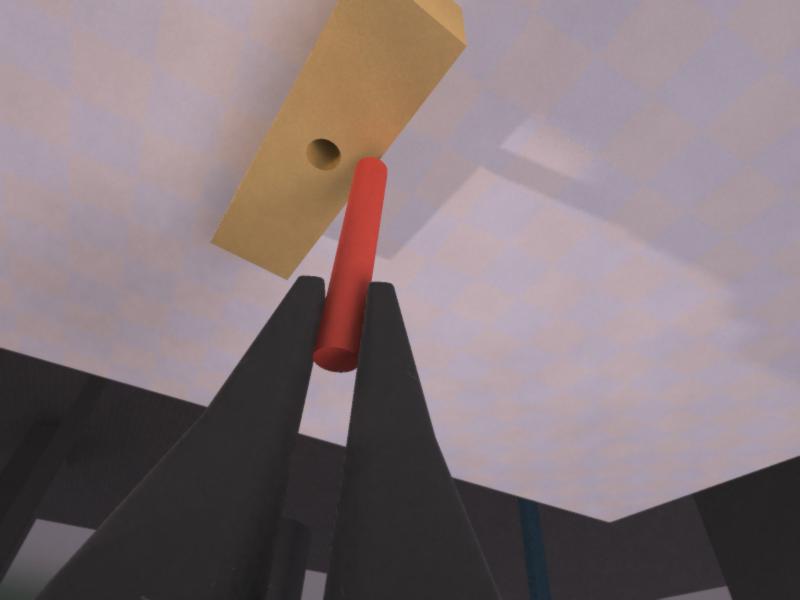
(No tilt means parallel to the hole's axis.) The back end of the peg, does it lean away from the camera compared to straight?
Yes
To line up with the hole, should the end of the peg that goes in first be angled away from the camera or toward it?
away
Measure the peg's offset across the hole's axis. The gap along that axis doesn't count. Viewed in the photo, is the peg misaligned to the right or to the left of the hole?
Right
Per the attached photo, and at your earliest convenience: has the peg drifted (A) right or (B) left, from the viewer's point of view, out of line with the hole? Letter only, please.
A
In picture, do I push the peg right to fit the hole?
No
